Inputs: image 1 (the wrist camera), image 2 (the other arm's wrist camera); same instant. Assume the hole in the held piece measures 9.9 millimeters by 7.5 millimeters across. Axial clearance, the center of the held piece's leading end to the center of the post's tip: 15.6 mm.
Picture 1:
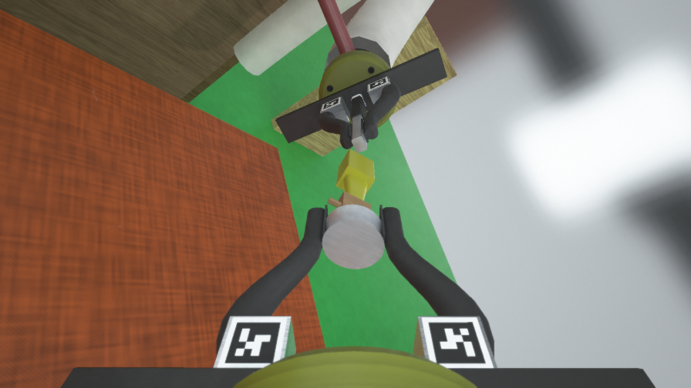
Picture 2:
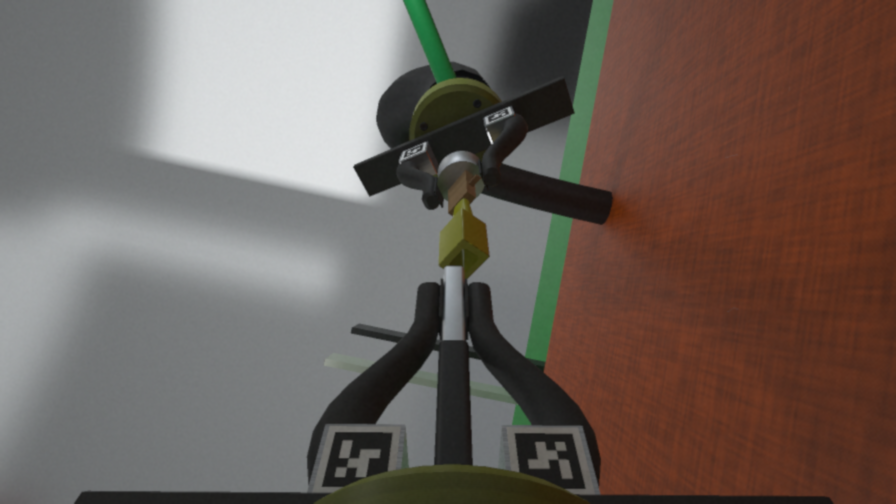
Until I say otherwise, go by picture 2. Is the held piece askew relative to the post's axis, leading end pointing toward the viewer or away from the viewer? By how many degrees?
away, 3°
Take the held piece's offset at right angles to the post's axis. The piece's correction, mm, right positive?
-3.6 mm
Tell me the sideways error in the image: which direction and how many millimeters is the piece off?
Right, 3.6 mm
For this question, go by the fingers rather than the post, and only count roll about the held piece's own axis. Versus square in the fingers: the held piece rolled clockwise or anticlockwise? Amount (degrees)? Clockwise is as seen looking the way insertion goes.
clockwise, 30°
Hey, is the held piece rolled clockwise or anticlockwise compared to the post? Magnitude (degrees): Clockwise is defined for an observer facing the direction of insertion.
anticlockwise, 37°
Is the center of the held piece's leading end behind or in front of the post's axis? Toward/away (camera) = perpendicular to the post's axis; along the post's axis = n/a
behind
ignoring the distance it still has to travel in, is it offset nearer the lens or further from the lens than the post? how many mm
further from the lens, 3.7 mm
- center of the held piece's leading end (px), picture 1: [356, 164]
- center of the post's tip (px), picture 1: [359, 144]
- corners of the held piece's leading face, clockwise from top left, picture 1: [349, 148], [374, 161], [362, 180], [337, 167]
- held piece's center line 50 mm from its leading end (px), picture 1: [354, 212]
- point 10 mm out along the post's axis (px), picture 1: [359, 152]
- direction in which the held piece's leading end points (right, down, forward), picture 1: [0.03, -0.47, 0.88]
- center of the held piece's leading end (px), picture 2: [463, 261]
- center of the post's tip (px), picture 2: [454, 277]
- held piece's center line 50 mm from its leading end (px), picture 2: [461, 195]
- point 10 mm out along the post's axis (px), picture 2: [454, 261]
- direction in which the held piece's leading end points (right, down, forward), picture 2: [0.00, 0.57, -0.82]
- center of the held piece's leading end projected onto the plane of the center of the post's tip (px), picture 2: [464, 286]
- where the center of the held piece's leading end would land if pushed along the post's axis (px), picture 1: [356, 152]
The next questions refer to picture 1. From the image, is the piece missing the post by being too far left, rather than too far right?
Yes
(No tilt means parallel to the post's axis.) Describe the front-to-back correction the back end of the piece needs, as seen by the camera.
Leaning away from the camera
